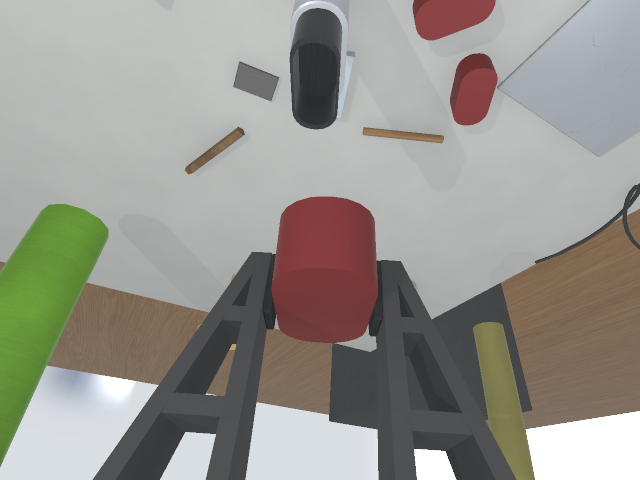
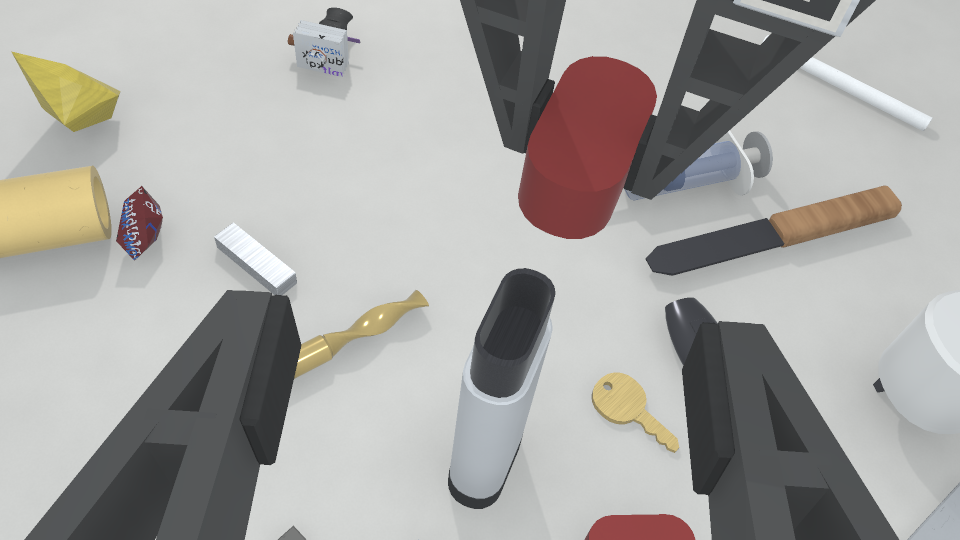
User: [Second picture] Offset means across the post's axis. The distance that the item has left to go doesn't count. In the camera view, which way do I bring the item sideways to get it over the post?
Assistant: To the left

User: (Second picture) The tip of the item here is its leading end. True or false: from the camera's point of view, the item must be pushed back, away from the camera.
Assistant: True

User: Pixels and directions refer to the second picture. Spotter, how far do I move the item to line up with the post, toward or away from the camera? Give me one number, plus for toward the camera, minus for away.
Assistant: -1.5 mm

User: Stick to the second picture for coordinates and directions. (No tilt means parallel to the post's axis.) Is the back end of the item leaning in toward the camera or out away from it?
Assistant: toward
